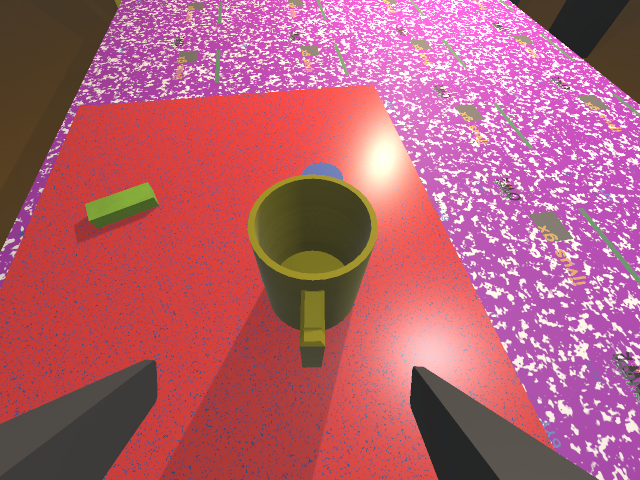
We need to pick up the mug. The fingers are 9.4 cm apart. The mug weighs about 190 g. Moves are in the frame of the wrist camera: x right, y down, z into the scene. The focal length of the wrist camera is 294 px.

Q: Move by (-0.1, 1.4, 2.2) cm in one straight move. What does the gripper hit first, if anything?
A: Nothing

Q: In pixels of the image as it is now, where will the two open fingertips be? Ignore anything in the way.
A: (183, 387) and (394, 392)

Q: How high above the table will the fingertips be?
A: 7.1 cm

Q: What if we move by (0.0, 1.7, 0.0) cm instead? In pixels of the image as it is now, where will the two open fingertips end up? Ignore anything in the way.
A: (157, 423) and (411, 429)

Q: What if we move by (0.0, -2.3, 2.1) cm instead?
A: (183, 303) and (396, 309)

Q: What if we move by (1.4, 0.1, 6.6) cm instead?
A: (242, 327) and (400, 331)
